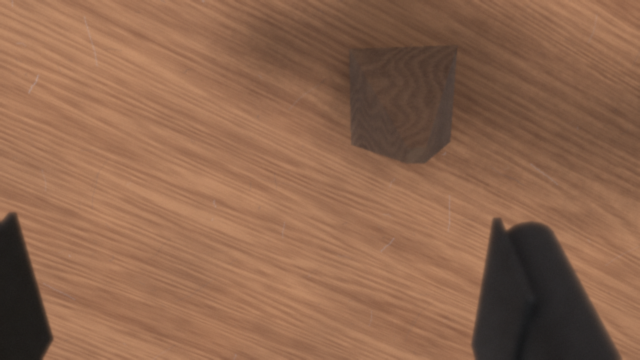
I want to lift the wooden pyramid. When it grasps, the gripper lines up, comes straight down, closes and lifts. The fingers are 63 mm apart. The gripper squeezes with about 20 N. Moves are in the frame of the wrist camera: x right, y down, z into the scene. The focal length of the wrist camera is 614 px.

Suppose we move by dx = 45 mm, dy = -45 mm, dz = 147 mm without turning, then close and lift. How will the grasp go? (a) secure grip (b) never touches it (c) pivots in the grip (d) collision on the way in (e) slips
a
